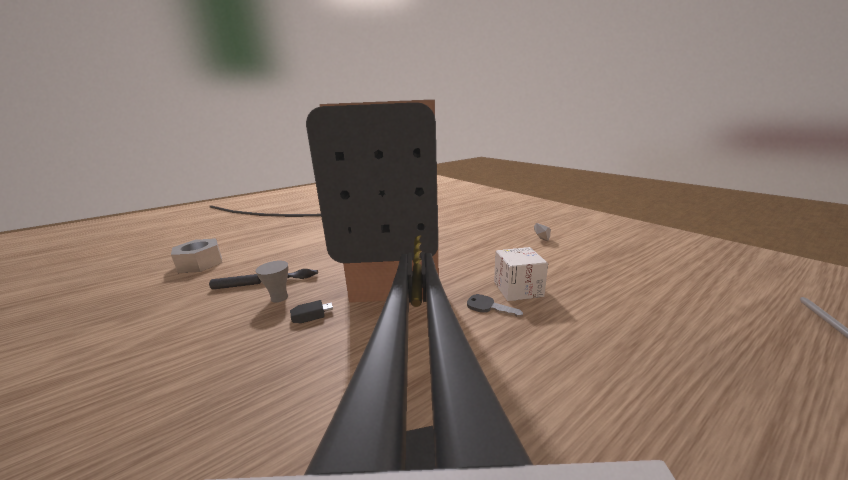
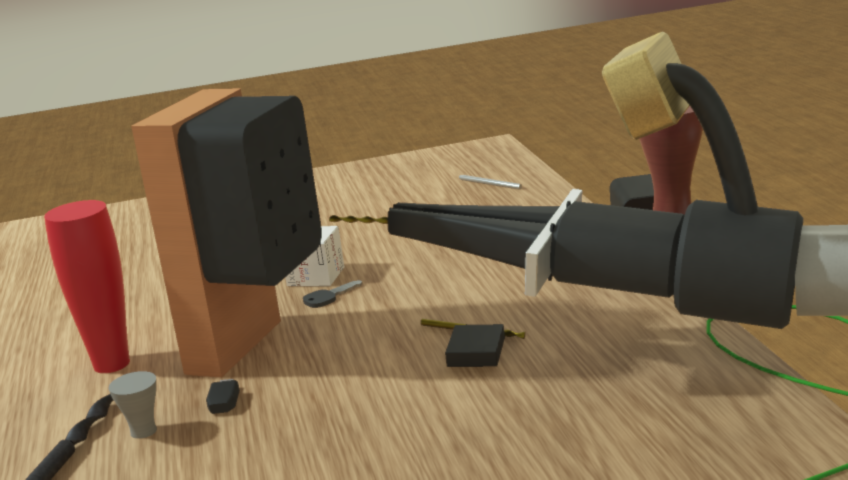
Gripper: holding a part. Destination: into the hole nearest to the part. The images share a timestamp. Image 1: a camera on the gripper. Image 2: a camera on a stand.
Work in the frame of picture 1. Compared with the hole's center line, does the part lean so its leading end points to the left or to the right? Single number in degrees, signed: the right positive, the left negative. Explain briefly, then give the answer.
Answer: Leading end at [418, 237]
50 mm back along its center line: [416, 281]
If it were straight, that would be at [418, 281]
The difference has a component of 2.1 px to the left
At about 2.37 px/mm, that's 2.1 / 2.37 = 0.9 mm
Its rear end leans asin(0.9 / 50) = 1° that way, so its leading end points to the right
Answer: 1
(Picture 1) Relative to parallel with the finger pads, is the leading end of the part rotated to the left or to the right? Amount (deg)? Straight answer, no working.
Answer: 1° right
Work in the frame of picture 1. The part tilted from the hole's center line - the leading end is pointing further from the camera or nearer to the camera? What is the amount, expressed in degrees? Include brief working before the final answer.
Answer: Leading end at [418, 237]
50 mm back along its center line: [416, 281]
If it were straight, that would be at [418, 281]
The difference has a component of 0.1 px nearer to the camera
At about 2.08 px/mm, that's 0.1 / 2.08 = 0.0 mm
Its rear end leans asin(0.0 / 50) = 0° that way
Answer: 0°
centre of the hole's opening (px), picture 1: [420, 227]
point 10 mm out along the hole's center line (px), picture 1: [421, 233]
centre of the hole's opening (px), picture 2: [311, 214]
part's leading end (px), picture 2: [330, 218]
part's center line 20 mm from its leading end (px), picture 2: [362, 219]
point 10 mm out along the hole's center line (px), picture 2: [326, 214]
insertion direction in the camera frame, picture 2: [-0.93, -0.03, 0.37]
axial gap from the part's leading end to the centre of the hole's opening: 12.7 mm
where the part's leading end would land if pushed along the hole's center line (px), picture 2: [310, 217]
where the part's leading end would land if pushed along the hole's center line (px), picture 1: [417, 229]
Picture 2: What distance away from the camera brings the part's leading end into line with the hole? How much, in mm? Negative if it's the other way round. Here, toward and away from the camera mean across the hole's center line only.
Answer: 1.2
